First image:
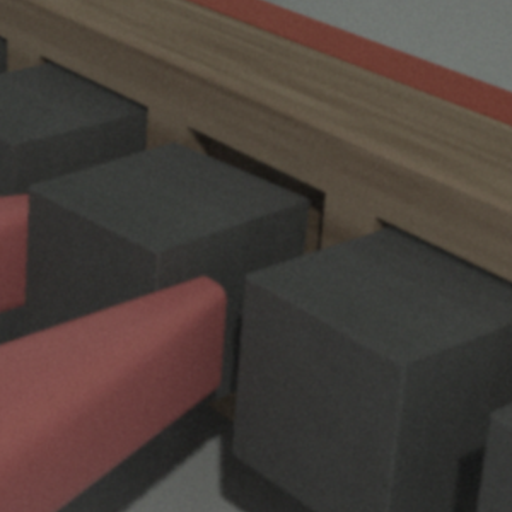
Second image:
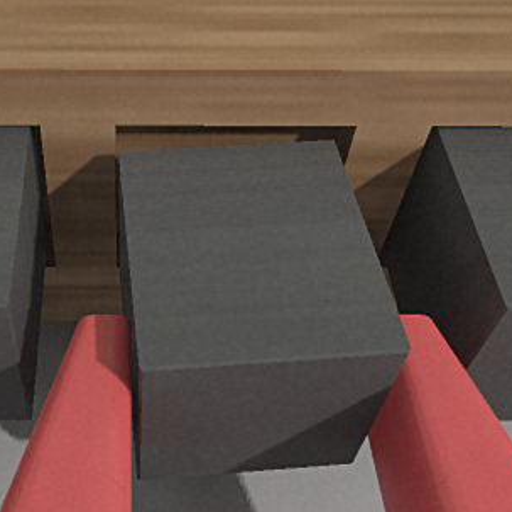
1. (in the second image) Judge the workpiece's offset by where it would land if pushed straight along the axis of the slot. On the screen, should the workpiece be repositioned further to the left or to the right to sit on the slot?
It should be repositioned further to the right.

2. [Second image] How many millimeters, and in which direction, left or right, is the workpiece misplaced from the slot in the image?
1.0 mm, left

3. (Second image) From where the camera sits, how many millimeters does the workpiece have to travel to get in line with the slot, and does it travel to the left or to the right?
1.0 mm, to the right

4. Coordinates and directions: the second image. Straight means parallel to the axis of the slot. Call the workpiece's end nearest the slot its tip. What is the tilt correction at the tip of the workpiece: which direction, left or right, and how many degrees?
Right, 4.5°

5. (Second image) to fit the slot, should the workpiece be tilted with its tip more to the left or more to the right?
right

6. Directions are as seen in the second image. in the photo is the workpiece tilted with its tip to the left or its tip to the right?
left
